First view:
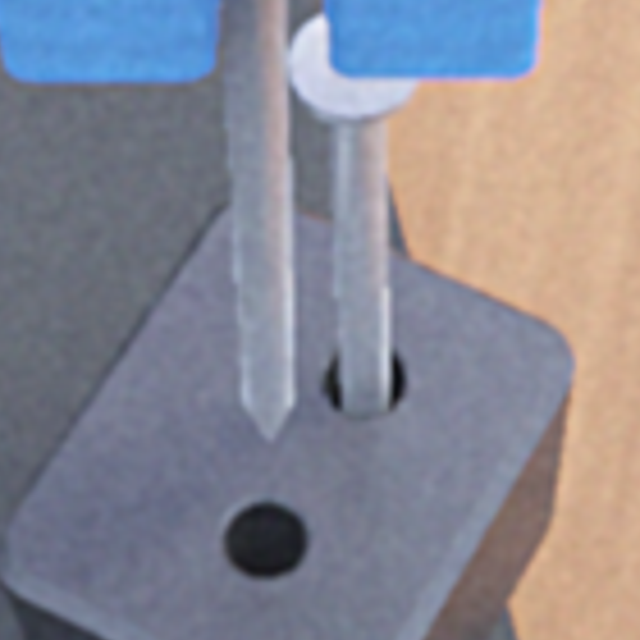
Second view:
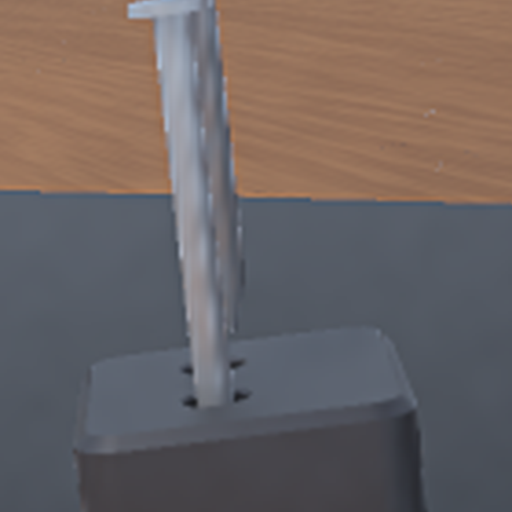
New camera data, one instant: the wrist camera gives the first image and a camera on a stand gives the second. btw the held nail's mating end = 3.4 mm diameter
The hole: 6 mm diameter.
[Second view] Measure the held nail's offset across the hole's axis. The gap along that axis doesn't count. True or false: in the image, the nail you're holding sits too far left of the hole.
False

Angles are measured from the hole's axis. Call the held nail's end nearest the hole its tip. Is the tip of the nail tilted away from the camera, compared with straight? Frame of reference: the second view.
Yes

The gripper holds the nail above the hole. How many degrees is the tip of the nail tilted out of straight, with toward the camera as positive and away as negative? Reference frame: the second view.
-4.0°

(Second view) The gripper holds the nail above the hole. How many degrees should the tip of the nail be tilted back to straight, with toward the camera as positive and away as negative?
+4.0°

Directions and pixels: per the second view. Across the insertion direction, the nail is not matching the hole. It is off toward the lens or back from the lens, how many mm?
Toward the lens, 5 mm.
